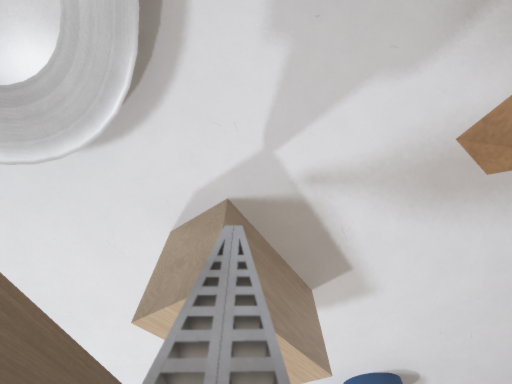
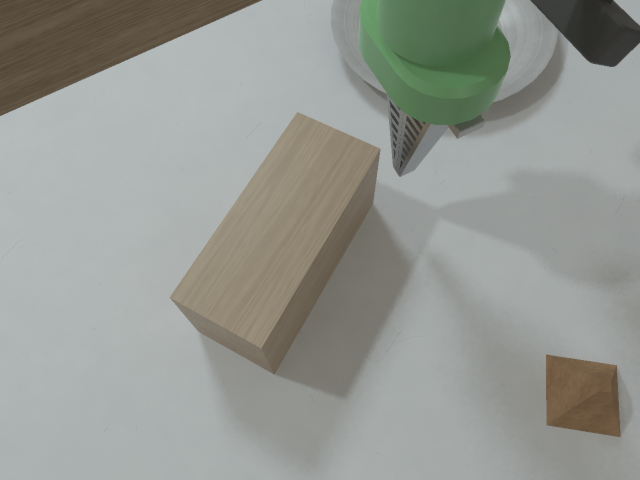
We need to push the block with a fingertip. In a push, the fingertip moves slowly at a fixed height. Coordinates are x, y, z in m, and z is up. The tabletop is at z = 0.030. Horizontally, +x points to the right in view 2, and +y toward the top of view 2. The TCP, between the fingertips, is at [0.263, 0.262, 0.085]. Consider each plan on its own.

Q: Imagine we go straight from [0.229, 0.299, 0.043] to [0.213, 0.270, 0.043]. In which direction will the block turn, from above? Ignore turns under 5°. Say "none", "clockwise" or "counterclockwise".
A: none

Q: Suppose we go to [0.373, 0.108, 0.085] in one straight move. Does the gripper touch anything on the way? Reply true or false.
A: false

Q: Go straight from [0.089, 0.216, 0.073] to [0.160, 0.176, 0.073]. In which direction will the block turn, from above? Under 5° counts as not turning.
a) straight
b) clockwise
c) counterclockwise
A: c
